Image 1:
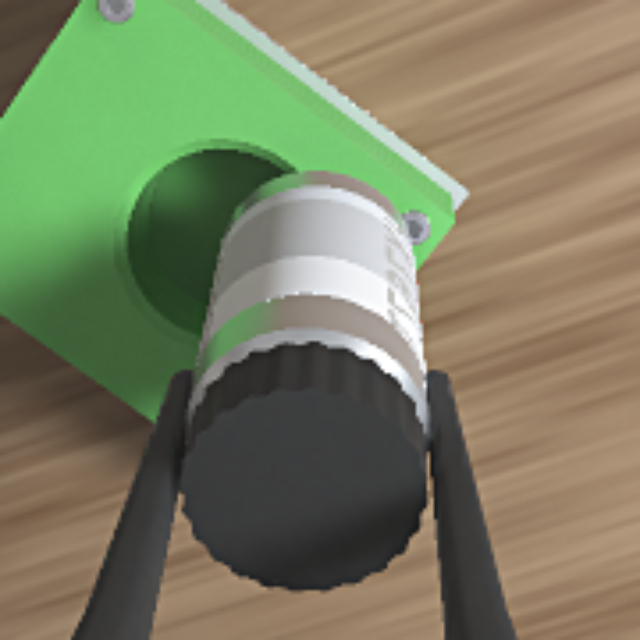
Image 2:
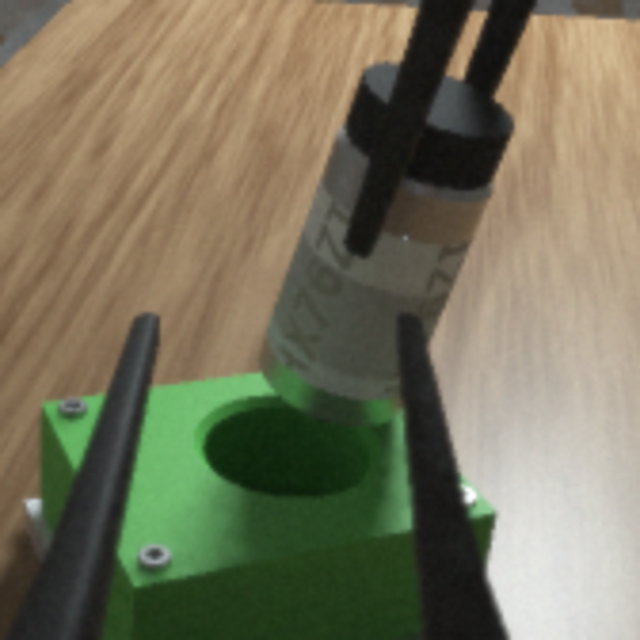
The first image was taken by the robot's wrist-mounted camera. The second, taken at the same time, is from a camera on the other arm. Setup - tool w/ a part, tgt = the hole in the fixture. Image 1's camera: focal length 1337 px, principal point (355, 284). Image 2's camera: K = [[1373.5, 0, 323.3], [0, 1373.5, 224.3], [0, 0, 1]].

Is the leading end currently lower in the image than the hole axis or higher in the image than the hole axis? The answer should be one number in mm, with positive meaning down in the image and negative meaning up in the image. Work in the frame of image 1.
-0.2

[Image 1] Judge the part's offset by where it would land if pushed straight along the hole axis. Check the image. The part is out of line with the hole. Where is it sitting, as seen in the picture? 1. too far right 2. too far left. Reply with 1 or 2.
1

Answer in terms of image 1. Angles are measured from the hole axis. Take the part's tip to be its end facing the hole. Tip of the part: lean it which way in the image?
Right

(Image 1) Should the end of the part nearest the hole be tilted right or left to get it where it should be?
right

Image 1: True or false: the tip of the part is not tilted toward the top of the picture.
False

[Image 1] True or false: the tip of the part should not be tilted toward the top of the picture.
True
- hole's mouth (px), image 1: (222, 248)
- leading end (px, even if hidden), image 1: (317, 255)
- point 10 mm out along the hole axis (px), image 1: (214, 260)
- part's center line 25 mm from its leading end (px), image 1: (313, 322)
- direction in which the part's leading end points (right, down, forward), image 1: [0.00, -0.45, 0.89]
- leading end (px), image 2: (328, 384)
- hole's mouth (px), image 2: (288, 443)
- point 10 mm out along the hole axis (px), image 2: (292, 402)
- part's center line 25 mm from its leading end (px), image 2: (364, 292)
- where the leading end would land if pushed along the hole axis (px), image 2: (326, 407)
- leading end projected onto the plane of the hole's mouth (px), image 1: (320, 248)
